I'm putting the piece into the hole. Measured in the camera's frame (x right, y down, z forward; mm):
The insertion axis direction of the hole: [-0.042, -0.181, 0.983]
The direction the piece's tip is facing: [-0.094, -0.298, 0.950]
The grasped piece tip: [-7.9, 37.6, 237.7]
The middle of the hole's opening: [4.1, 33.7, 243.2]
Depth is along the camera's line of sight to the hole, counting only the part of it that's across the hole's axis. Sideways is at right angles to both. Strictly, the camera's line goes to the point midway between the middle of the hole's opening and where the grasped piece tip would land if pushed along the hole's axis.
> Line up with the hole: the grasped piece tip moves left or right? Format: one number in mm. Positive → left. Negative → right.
-12

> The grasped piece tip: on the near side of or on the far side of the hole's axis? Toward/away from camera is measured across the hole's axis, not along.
Far side

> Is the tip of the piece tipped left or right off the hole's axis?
Left

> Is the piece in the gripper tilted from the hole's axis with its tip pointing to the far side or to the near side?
Near side
